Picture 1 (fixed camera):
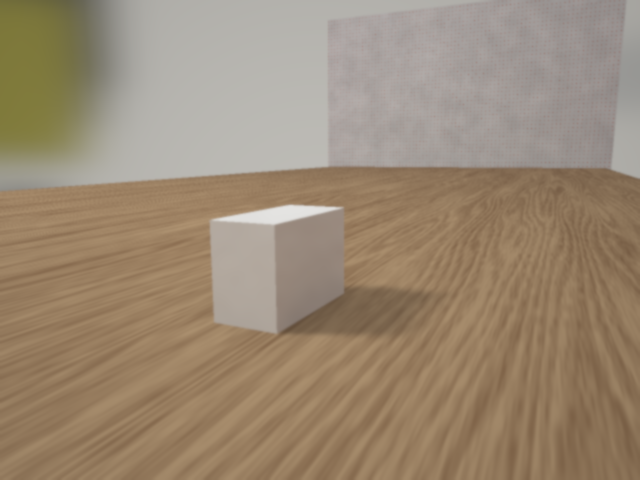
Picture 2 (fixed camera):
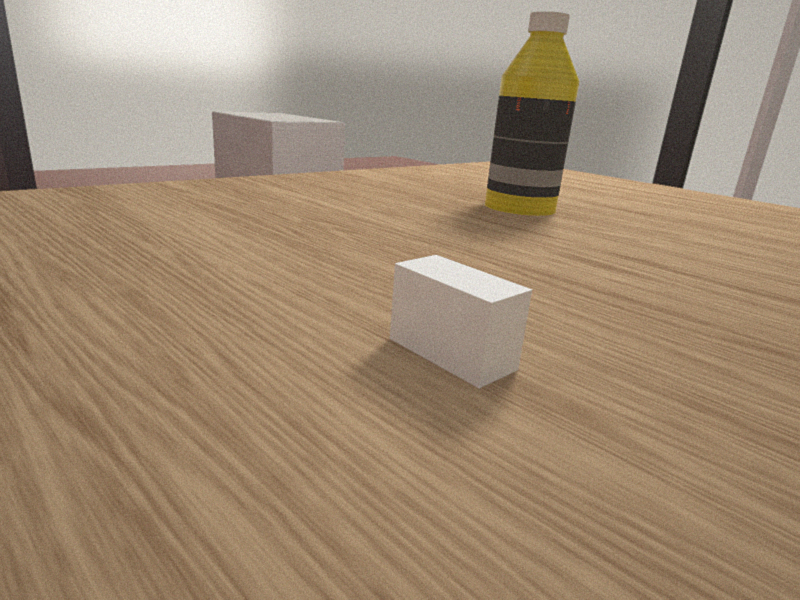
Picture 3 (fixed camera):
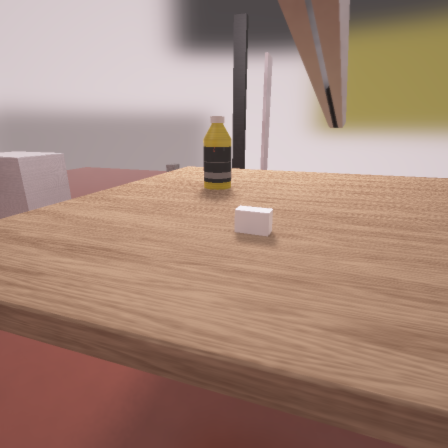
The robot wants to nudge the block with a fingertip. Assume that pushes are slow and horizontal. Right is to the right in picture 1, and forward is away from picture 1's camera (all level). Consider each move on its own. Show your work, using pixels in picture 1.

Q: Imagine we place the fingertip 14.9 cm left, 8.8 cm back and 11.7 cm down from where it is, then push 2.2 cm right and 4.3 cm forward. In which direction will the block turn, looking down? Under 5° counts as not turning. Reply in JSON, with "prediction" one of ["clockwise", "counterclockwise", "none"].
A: Center of mass: (283, 260)
Path: (147, 322) to (267, 274)
The line of the push goes through the center of mass.
That leaves almost no lever to turn it.
Answer: {"prediction": "none"}

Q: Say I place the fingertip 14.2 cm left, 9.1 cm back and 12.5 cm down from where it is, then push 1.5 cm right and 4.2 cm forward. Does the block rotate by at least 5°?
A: Center of mass: (283, 260)
Path: (178, 362) to (267, 304)
The line of the push goes through the center of mass.
That leaves almost no lever to turn it.
Answer: No.

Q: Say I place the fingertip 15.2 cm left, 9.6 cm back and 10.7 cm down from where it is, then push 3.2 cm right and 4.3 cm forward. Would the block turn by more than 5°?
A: Center of mass: (283, 260)
Path: (120, 284) to (292, 244)
Looking along the push, its line passes 1.2 cm right of the center of mass.
Pushing on the right turns it counterclockwise.
Answer: Yes

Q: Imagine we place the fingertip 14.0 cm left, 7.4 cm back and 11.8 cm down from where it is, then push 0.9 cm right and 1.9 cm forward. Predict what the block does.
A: Center of mass: (283, 260)
Path: (207, 305) to (253, 284)
Looking along the push, its line passes 0.1 cm right of the center of mass.
That leaves almost no lever to turn it.
Answer: It slides along with almost no turn.

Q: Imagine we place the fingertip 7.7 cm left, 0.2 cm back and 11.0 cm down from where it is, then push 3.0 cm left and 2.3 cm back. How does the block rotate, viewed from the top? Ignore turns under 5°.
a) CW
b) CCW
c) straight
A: Center of mass: (283, 260)
Path: (410, 227) to (332, 237)
The line of the push goes through the center of mass.
That leaves almost no lever to turn it.
Answer: c
